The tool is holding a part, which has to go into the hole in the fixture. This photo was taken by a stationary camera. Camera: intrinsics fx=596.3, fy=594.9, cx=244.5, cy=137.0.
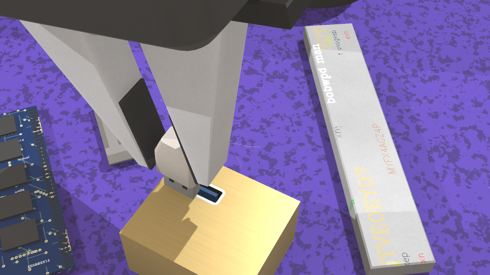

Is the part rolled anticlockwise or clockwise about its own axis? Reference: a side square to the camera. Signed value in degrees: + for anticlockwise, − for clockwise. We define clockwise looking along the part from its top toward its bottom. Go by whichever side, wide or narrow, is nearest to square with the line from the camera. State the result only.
-34
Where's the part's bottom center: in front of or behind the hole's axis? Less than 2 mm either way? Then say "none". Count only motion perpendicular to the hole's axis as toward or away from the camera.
none
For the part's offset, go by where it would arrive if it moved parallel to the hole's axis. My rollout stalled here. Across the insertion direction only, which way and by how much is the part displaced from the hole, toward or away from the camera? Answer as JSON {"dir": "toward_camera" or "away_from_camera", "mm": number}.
{"dir": "away_from_camera", "mm": 1.6}
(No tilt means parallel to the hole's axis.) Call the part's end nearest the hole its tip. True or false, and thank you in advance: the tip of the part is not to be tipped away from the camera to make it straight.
True
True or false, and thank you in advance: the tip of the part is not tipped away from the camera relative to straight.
False
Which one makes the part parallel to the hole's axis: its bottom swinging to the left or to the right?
Right
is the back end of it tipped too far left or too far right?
right
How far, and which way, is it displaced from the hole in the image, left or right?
7.5 mm left
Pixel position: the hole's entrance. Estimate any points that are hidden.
x=203, y=190
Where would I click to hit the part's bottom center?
x=181, y=187
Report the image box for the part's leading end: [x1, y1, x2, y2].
[163, 174, 199, 200]
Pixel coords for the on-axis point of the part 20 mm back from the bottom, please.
x=181, y=156
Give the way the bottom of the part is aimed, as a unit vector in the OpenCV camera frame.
[-0.07, 0.56, 0.82]
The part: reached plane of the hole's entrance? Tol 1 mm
Yes
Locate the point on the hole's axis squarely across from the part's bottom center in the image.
x=203, y=189
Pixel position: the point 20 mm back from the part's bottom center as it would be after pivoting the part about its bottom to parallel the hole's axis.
x=178, y=152
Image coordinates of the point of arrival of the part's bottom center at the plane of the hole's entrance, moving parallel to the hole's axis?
x=182, y=188
